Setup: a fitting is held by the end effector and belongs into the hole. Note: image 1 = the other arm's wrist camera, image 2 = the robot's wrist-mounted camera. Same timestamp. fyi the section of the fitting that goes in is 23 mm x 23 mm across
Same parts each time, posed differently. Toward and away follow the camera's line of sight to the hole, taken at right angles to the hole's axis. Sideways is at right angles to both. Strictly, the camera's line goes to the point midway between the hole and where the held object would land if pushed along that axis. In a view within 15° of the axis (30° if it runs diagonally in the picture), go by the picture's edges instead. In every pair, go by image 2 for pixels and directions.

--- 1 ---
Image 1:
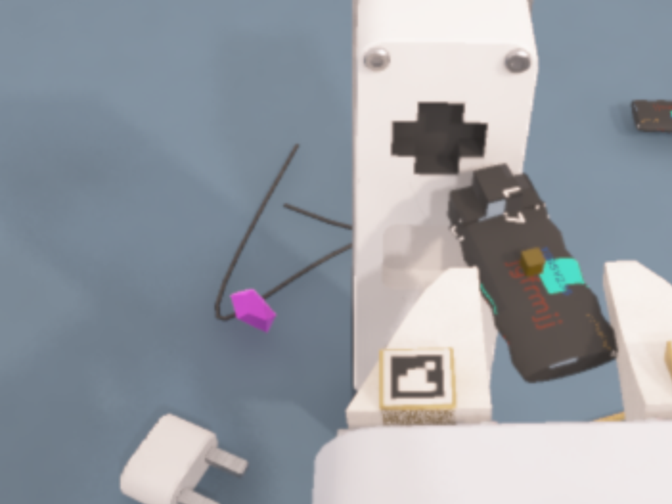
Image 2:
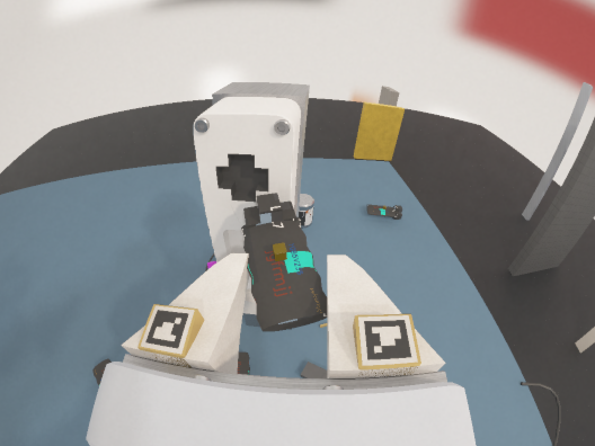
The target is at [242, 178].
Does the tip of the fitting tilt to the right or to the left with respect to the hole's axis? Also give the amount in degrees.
Left, 20°
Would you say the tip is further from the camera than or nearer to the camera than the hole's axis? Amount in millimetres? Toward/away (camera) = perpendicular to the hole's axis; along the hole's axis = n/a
Further, 8.0 mm
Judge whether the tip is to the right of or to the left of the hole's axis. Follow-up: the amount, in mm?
Right, 17.2 mm
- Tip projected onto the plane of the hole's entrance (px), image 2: [270, 203]

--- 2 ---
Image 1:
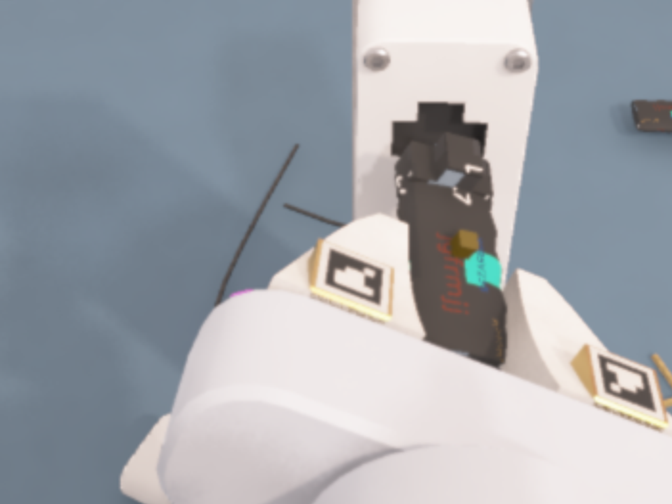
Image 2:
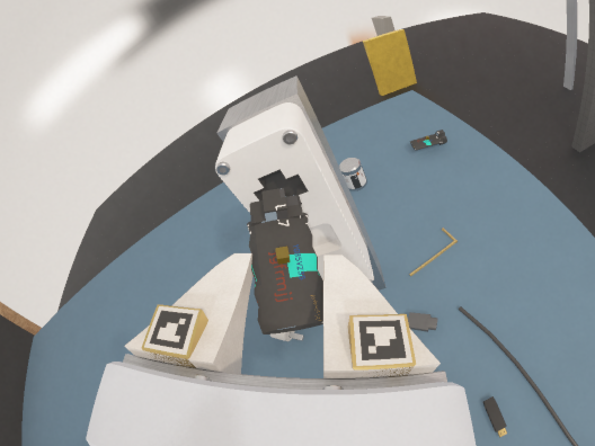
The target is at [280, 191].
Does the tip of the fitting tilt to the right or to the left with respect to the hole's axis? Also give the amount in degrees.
Left, 8°
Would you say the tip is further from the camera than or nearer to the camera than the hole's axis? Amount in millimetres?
Nearer, 4.4 mm
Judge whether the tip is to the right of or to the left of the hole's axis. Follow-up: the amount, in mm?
Left, 2.5 mm
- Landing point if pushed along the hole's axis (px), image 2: [276, 185]

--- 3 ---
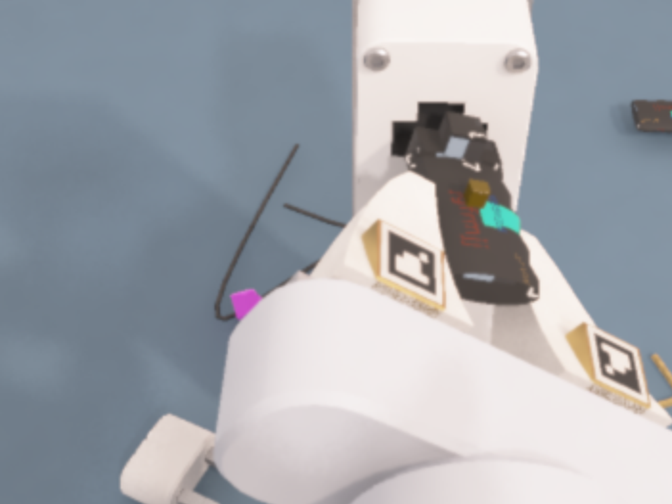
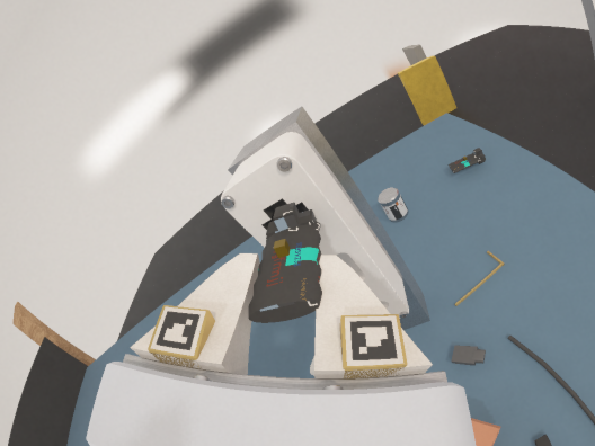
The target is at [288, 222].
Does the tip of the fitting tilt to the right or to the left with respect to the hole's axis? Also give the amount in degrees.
0°
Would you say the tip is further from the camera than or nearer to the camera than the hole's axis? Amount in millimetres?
Nearer, 1.4 mm
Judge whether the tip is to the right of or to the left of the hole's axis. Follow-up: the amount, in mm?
Right, 2.8 mm
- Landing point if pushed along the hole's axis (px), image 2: [294, 220]

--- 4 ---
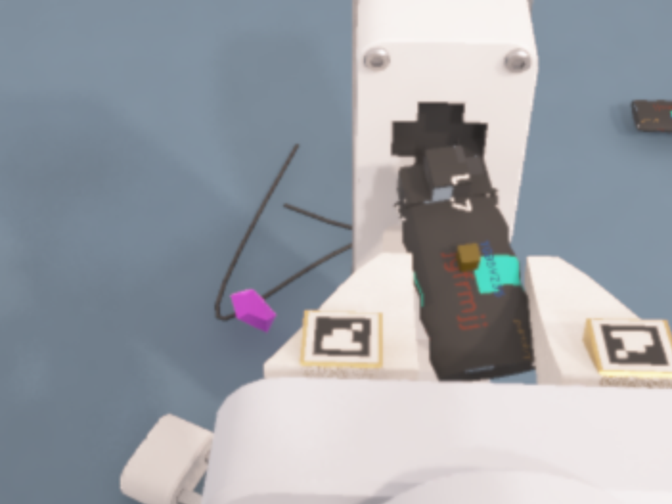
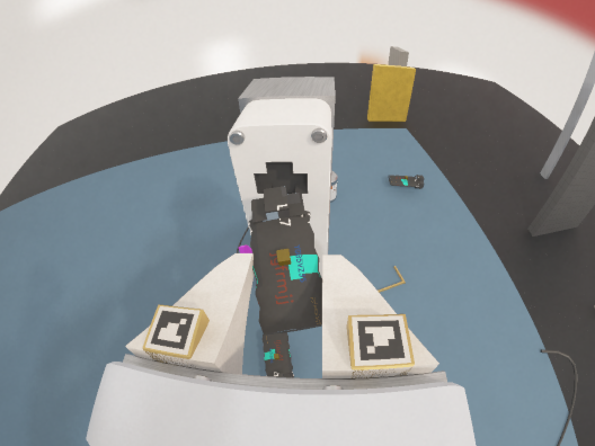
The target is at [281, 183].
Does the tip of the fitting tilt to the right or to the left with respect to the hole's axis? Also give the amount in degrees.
Left, 15°
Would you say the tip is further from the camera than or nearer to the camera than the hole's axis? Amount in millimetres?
Further, 0.3 mm
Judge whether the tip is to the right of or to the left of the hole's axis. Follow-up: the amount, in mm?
Left, 0.3 mm
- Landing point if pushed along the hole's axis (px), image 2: [280, 184]
